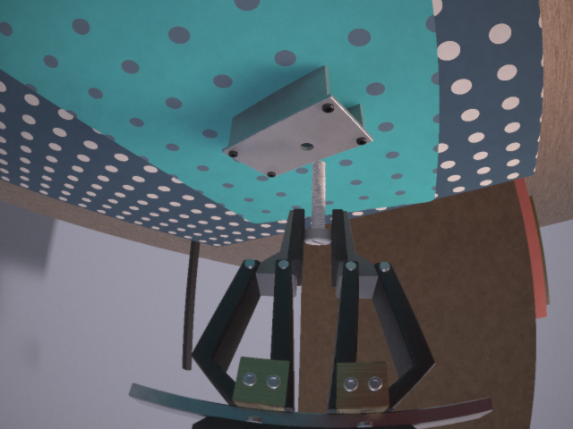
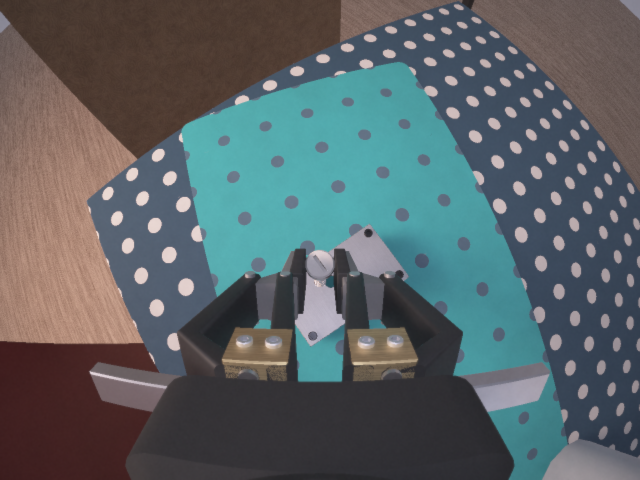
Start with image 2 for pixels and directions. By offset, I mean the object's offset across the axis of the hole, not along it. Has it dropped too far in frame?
Yes

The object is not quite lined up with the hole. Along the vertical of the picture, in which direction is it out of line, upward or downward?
Downward

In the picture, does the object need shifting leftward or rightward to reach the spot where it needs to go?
It needs shifting rightward.

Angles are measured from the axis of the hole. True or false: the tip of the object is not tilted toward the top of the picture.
True
